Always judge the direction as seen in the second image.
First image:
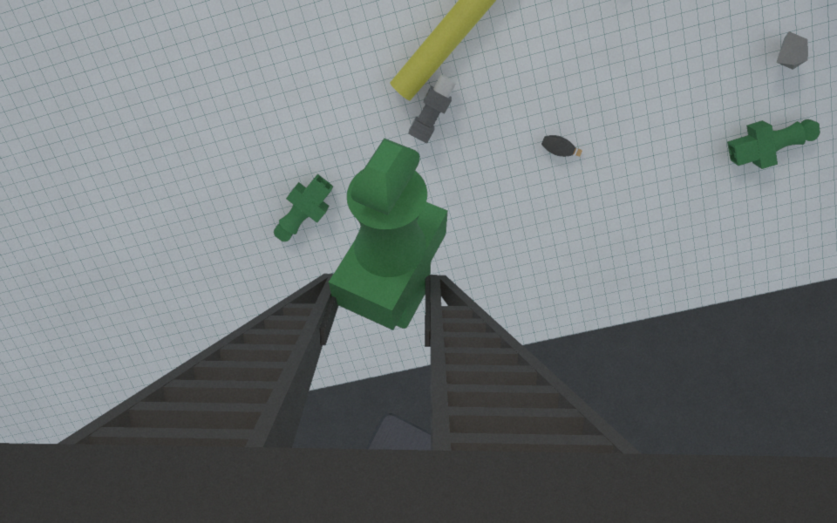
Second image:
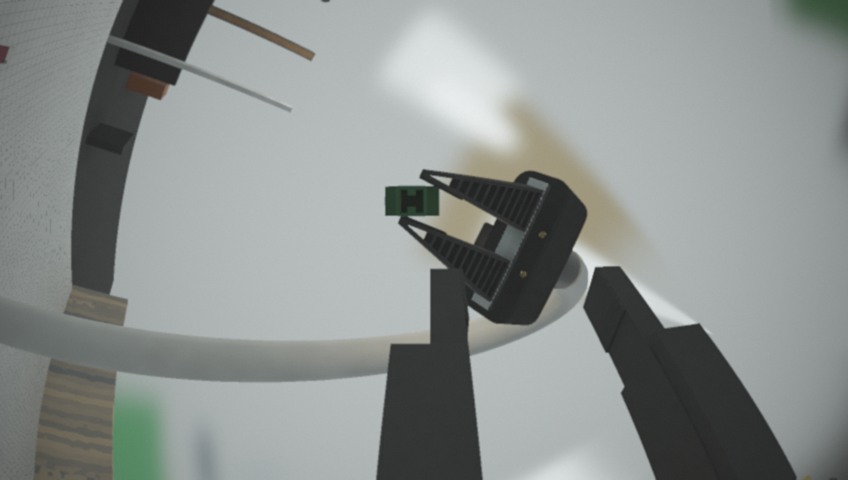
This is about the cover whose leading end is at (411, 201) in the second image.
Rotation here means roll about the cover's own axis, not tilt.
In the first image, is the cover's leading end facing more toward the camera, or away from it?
Away
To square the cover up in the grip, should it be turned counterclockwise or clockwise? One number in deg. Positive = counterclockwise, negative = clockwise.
-25
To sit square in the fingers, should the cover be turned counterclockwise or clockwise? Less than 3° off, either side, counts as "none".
Clockwise
